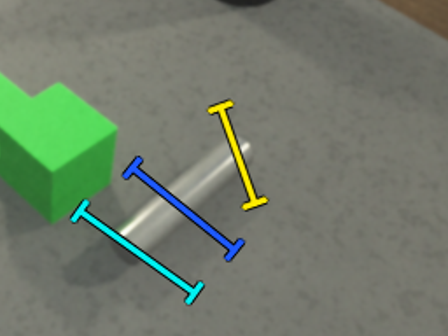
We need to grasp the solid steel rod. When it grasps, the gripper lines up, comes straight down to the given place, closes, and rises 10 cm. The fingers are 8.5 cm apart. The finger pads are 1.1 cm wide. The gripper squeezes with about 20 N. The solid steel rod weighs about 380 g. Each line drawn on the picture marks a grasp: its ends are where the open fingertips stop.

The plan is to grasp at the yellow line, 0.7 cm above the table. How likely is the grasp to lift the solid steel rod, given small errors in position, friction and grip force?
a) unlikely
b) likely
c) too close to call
a
